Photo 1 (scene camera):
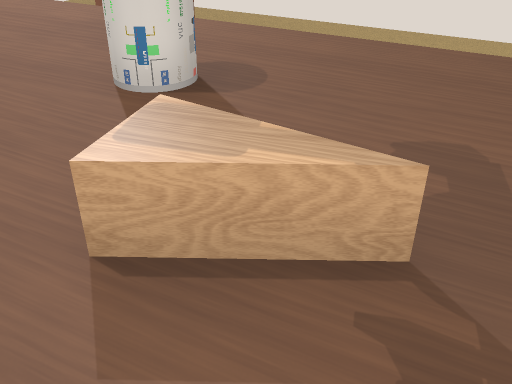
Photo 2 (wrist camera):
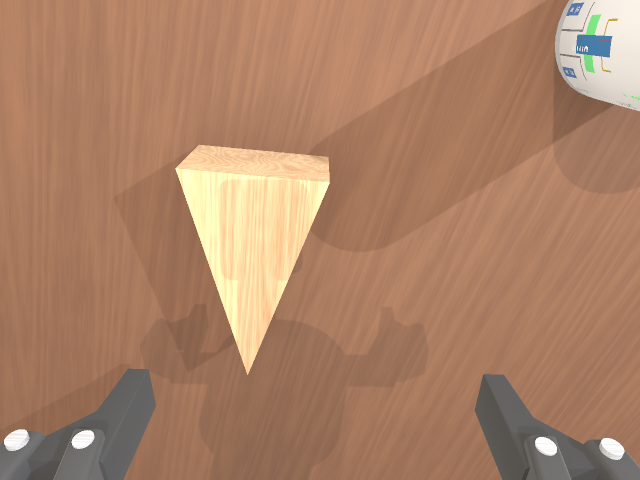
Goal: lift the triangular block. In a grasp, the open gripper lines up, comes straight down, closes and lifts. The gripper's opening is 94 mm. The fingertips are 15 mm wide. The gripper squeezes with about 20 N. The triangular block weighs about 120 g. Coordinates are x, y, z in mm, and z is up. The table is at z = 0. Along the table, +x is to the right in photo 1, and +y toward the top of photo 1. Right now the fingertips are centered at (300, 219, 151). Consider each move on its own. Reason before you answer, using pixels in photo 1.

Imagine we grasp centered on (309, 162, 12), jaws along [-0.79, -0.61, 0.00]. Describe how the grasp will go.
Open fingertips: (114, 276) and (309, 193)
Their height above the table: 12 mm
Way in: clear.
The fingers overlap it by 33 mm from their tips.
Width at the pads: 52 mm
Once gripped, the pads press on it about 15° from head-on.
Weight: about 120 g
Center of mass: (215, 182), 19 mm horizontally from the middle of where it's gripped
The pads can hold that.
Answer: It's held firmly, and lifts cleanly.

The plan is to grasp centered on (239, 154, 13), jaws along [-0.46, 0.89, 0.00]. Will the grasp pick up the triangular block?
Open fingertips: (28, 185) and (61, 318)
Their height above the table: 13 mm
Way in: clear.
Between the pads: nothing. They close 8 mm to the side of it.
Answer: No

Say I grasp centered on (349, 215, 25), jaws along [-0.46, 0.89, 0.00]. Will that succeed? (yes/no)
Open fingertips: (265, 109) and (372, 187)
Their height above the table: 25 mm
Way in: a finger hits the triangular block at (364, 149).
Answer: no

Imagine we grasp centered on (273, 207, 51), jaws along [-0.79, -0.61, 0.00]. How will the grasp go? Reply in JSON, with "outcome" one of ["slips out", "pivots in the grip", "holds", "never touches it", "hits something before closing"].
Open fingertips: (34, 123) and (231, 77)
Their height above the table: 51 mm
Way in: clear.
Between the pads: nothing. They close 6 mm short of it.
Answer: {"outcome": "never touches it"}
